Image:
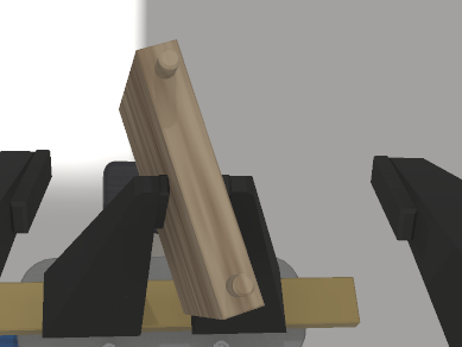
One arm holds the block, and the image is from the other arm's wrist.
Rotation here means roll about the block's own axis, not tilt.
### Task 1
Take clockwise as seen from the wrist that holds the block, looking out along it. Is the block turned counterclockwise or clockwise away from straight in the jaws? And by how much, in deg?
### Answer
Clockwise, 17°
